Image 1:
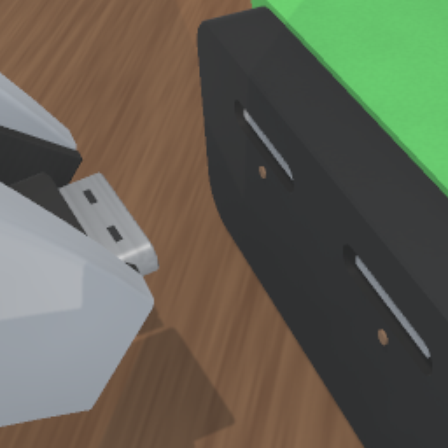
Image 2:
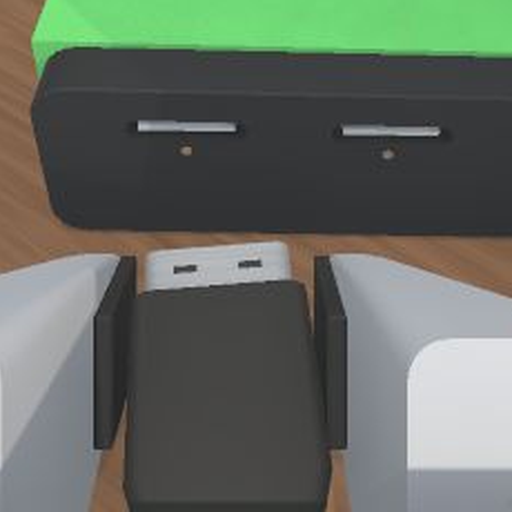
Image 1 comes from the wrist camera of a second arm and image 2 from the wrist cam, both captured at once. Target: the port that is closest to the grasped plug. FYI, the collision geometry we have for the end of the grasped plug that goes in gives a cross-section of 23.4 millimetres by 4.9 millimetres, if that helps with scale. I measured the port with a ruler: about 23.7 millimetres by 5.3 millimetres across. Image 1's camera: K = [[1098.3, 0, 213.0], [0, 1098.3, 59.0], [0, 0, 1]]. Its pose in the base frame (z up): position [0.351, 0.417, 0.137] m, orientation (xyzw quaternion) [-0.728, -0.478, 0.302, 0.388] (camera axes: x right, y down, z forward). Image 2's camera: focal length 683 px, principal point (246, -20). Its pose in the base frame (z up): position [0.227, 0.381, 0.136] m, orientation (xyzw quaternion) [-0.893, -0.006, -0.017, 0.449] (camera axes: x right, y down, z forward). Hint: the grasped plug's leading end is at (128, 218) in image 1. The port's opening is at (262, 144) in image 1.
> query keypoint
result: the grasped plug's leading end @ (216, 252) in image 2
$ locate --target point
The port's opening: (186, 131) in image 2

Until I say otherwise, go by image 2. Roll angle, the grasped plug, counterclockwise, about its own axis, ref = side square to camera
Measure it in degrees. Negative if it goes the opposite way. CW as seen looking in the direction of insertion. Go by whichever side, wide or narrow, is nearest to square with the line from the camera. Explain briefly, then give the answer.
Across its tip, its midline runs from (146, 257) to (286, 247)
Square to the camera, that would run from (146, 257) to (286, 247)
So it's rolled about 0°
Answer: 0

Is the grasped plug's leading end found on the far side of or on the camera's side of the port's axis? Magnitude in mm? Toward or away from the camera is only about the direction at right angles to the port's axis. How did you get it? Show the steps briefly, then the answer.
Image 2: tip at (216, 252), port at (186, 131)
Image 1: tip at (128, 218), port at (262, 144)
Let g be the gap along the axis, d the offset away from image 2's camera, and s the offset to the right in image 2
s ≈ 6.7 mm
In image 2 it looks 19.0 mm out along the axis: 0.76 g + 0.65 d - 0.02 s = 19.0
In image 1 it looks 5.0 mm across the axis (down is positive): 0.77 d + 0.64 s = 5.0
Solving: g = 24.4 mm, d = 0.9 mm
Answer: far side, 0.9 mm

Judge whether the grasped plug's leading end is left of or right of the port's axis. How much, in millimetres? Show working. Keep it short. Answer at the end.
Tip at (216, 252), port at (186, 131)
Gap along the axis ≈ 24.5 mm
Pushed straight in, it lands at (220, 136)
Its miss has a component of 34.8 px right
Scale that way ≈ 5.2 px/mm
Offset = 34.8 / 5.2 = 6.7 mm
Answer: right, 6.7 mm

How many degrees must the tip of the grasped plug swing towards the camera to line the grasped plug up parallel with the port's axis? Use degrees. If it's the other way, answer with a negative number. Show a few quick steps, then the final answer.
If it were straight, the grasped plug would be seen about 58° from end-on
It's seen about 63° from end-on
Its rear end leans 63 - 58 = 5° away from the camera, so its tip points towards the camera
Answer: -5

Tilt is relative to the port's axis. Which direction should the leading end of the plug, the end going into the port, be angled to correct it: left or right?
right

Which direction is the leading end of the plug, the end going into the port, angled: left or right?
left
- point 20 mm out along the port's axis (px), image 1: (142, 178)
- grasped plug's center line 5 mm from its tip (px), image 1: (96, 231)
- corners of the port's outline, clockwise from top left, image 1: (233, 94), (292, 171), (293, 199), (235, 120)
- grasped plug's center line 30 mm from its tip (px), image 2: (228, 470)
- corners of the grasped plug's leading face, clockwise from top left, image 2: (145, 250), (287, 239), (285, 254), (147, 265)
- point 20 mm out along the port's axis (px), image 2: (178, 223)
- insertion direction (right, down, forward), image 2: [0.00, -0.60, 0.80]
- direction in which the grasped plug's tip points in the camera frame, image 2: [-0.08, -0.65, 0.75]
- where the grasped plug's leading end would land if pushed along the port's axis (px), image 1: (279, 173)

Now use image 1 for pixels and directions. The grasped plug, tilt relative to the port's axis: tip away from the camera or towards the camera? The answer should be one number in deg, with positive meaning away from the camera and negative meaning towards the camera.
1
